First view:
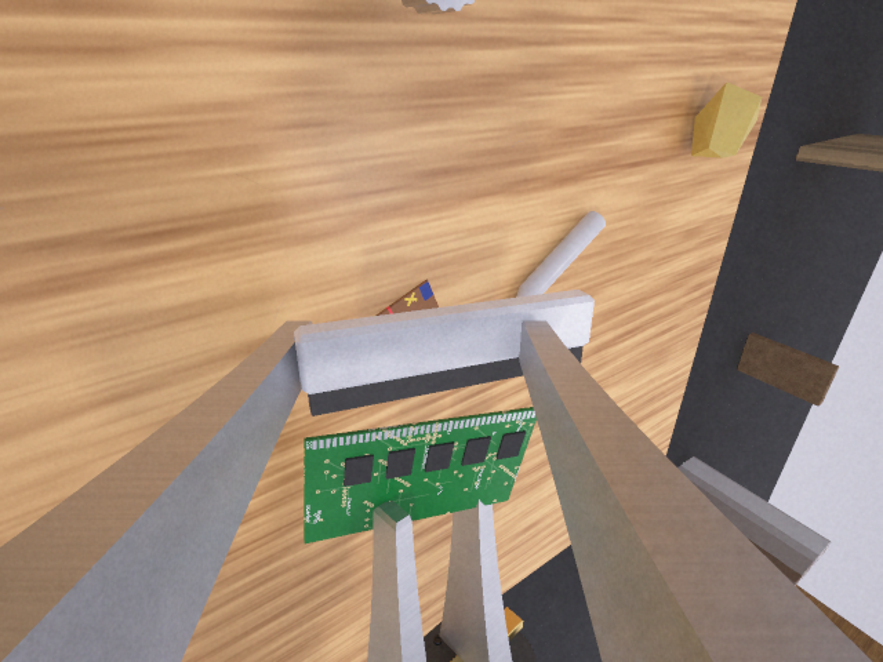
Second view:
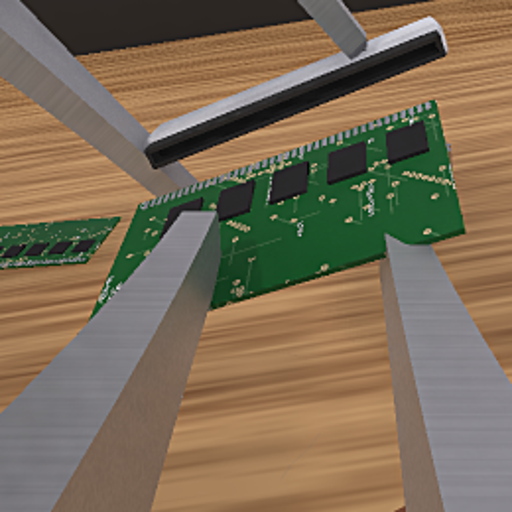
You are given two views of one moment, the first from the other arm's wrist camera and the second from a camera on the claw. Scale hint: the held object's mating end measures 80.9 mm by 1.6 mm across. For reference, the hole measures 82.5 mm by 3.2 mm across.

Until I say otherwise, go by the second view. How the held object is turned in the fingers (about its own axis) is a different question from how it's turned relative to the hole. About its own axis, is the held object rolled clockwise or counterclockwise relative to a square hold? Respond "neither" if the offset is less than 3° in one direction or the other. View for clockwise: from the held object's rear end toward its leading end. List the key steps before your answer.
Across its leading end, its midline runs from (146, 203) to (428, 104)
Square in the fingers, that would run from (125, 155) to (435, 158)
So it's rolled about 22° counterclockwise
=> counterclockwise
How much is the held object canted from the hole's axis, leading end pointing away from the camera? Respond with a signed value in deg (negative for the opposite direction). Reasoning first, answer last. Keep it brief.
If it were straight, the held object would be seen about 19° from end-on
It's seen about 31° from end-on
Its rear end leans 31 - 19 = 12° away from the camera, so its leading end points toward the camera
=> -12
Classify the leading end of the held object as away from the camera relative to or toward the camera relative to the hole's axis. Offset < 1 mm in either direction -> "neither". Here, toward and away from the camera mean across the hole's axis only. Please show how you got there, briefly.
The second view: leading end at (279, 156), hole at (290, 105)
The first view: leading end at (432, 421), hole at (455, 384)
Let g be the gap along the axis, d the offset away from the second view's camera, and s the offset to the right in the second view
s ≈ 1.2 mm
In the second view it looks 12.9 mm out along the axis: 0.25 g + 0.97 d - 0.01 s = 12.9
In the first view it looks 12.3 mm out along the axis: 0.87 g - 0.23 d - 0.43 s = 12.3
Solving: g = 17.1 mm, d = 8.9 mm
=> away
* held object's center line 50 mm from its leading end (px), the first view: (413, 517)
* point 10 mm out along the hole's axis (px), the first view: (455, 412)
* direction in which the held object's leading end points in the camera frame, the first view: [0.15, -0.83, -0.53]
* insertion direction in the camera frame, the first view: [0.00, -0.92, -0.39]
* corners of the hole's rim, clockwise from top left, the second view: (151, 153), (434, 41), (438, 53), (156, 163)
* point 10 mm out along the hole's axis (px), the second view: (287, 114)
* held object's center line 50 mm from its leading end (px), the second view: (259, 290)
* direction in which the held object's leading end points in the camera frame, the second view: [0.02, -0.60, 0.80]
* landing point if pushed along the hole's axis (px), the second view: (285, 137)
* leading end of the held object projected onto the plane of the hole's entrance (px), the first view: (432, 375)
